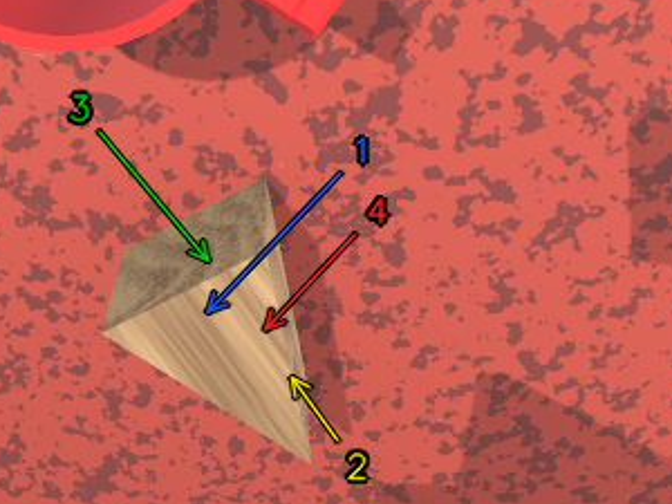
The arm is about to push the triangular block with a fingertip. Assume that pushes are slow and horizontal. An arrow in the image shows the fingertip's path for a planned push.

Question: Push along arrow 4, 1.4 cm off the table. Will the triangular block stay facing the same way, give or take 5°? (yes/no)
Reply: no
